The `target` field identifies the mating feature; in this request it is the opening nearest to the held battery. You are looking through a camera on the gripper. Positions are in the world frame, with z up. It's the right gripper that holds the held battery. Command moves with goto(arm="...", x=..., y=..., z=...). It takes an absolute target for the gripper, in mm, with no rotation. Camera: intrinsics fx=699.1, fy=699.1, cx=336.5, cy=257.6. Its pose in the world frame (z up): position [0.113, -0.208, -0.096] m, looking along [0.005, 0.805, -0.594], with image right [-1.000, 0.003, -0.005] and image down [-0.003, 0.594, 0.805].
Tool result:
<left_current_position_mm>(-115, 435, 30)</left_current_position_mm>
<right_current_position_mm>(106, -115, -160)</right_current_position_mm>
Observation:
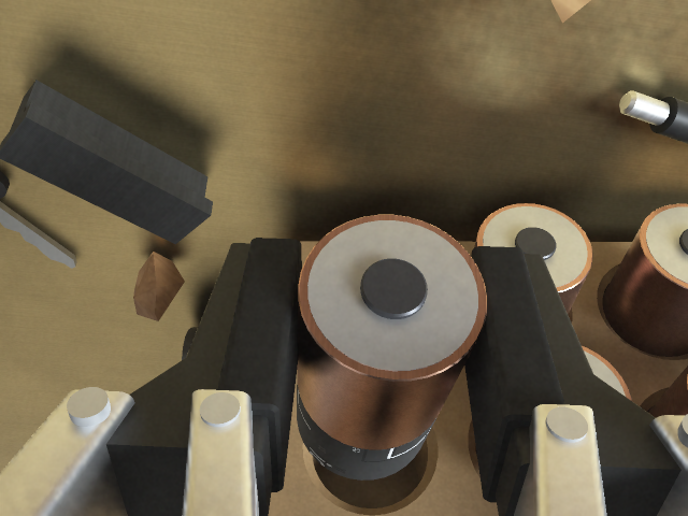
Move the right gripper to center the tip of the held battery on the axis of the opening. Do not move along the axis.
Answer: goto(arm="right", x=104, y=-115, z=-162)
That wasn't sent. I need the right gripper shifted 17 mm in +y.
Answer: goto(arm="right", x=106, y=-98, z=-160)
